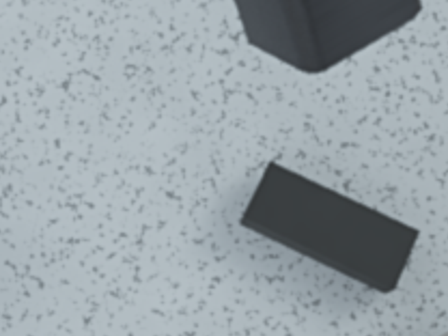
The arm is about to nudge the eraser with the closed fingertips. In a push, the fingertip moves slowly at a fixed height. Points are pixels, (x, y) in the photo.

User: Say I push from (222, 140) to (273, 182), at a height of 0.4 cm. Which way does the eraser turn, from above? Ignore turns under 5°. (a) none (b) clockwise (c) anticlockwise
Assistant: a

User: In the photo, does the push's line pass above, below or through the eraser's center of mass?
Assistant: Through it

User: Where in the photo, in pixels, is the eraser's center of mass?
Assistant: (327, 227)
